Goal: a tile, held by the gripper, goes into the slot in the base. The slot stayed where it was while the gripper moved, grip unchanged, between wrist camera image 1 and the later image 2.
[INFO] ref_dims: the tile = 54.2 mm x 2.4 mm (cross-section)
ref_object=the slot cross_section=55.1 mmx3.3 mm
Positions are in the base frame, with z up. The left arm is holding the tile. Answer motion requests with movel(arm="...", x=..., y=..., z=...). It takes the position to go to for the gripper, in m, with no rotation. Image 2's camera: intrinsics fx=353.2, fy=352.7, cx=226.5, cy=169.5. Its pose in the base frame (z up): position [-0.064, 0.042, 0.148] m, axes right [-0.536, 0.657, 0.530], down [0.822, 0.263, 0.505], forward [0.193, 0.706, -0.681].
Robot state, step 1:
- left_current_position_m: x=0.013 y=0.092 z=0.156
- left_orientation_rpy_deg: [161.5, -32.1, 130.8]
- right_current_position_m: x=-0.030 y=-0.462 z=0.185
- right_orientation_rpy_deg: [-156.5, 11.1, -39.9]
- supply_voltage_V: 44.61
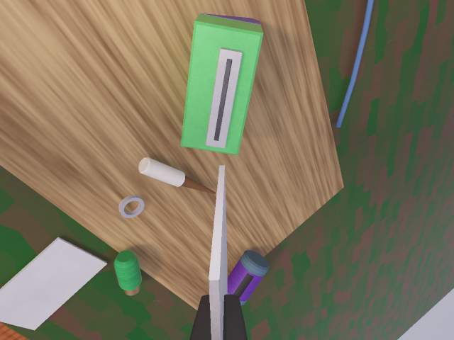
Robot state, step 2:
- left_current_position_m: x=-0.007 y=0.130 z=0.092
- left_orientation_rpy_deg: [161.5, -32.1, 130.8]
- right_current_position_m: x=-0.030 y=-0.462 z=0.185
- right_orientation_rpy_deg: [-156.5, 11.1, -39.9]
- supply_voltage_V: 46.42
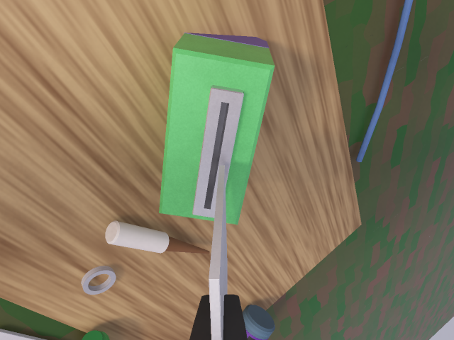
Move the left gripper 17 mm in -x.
movel(arm="left", x=-0.024, y=0.130, z=0.092)
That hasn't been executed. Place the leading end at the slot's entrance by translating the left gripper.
movel(arm="left", x=-0.029, y=0.117, z=0.079)
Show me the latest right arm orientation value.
[-156.5, 11.1, -39.9]
